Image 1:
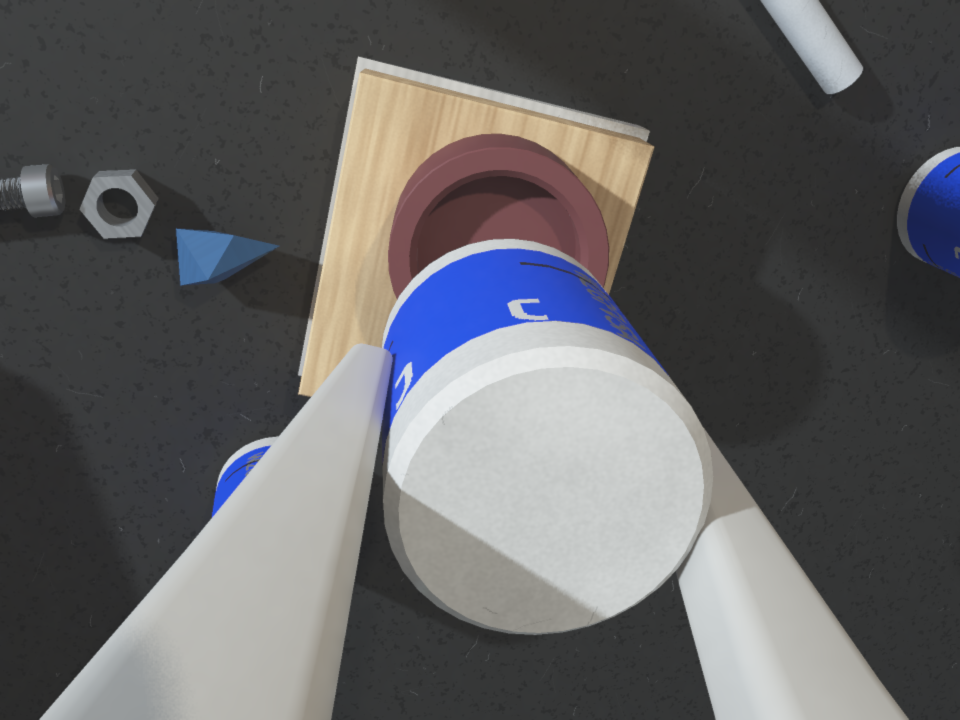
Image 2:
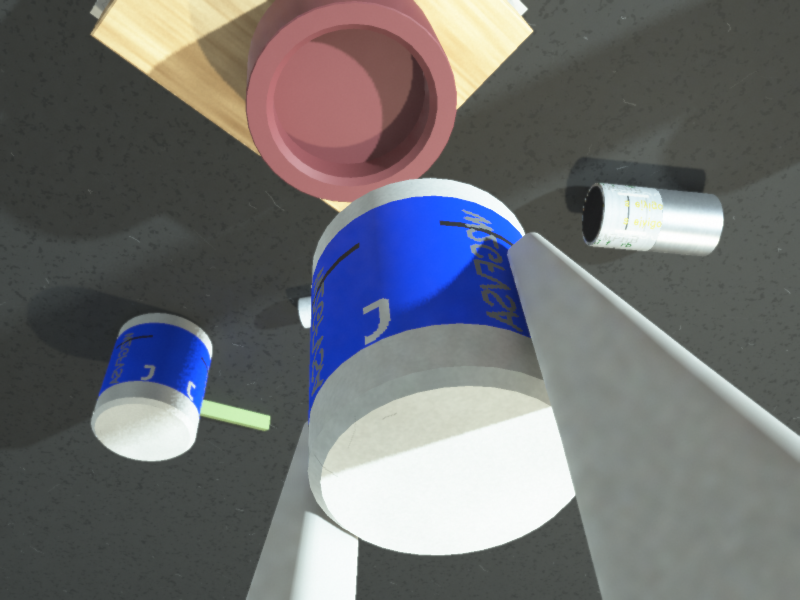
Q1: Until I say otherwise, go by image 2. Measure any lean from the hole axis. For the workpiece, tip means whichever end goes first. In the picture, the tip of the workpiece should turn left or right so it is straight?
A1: left
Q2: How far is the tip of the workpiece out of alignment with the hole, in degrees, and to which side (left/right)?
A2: 4 degrees, right
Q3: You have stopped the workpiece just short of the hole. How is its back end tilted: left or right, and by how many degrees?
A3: Left, 4°
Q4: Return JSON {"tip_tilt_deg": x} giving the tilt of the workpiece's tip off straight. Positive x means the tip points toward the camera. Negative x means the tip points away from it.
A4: {"tip_tilt_deg": 2}
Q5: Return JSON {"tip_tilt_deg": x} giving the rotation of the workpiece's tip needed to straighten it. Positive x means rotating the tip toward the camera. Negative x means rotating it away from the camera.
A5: {"tip_tilt_deg": -2}
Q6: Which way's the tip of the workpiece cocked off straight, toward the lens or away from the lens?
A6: Toward
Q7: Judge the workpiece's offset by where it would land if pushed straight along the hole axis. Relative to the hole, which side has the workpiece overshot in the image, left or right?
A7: Right
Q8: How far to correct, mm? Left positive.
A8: 7 mm
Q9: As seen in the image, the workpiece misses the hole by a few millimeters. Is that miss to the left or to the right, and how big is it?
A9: To the right, 7 mm
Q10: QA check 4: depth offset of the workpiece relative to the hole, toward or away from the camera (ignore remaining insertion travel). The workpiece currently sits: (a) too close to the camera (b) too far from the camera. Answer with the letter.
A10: a
